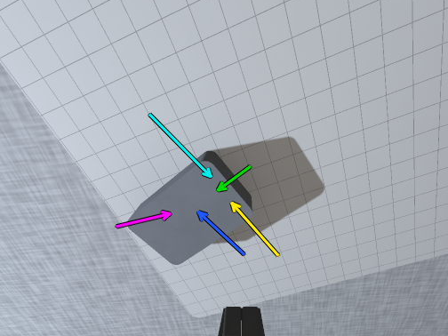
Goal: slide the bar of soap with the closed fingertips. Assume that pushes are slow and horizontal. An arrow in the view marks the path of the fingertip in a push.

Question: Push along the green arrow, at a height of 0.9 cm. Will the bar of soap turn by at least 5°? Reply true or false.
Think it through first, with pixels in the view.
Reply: The push goes from [249, 166] to [218, 189].
In the view, it goes mostly left.
The center of mass is at [192, 211].
The push's line passes through the center of mass.
Pushing left, through the center of mass, slides it with almost no turn.
Answer: false
